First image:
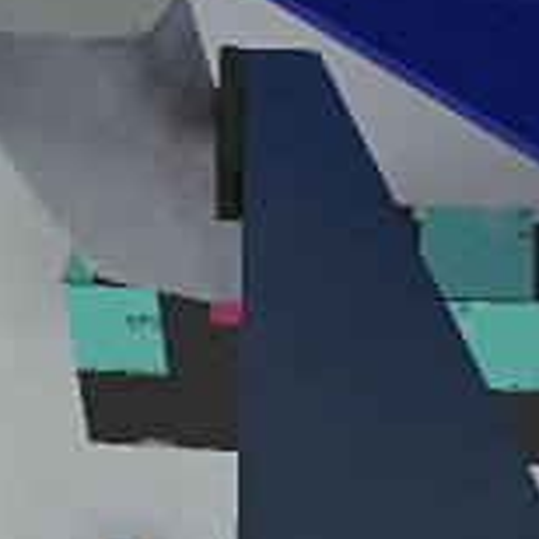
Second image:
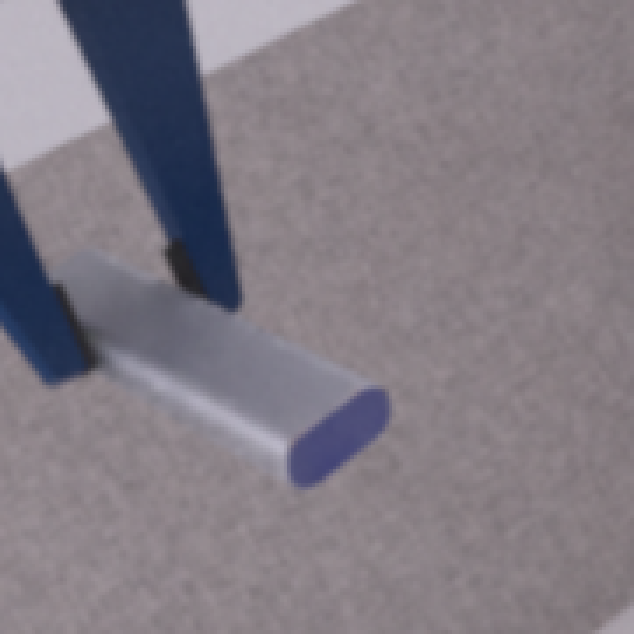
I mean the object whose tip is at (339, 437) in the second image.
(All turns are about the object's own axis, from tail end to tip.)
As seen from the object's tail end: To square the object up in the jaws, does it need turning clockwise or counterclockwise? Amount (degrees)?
Counterclockwise, 12 deg
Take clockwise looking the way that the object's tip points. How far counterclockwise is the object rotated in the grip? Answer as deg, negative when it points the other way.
-12
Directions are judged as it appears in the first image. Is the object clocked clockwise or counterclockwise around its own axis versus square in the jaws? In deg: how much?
Clockwise, 12 deg
